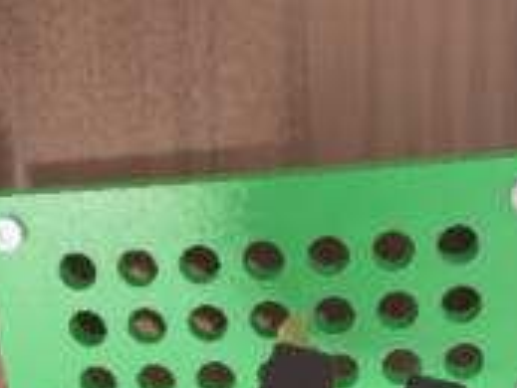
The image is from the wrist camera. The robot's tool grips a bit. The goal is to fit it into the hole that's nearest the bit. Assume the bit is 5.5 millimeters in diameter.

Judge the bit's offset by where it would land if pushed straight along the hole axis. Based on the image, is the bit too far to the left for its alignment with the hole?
No

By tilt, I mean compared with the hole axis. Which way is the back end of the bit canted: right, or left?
It's canted right.
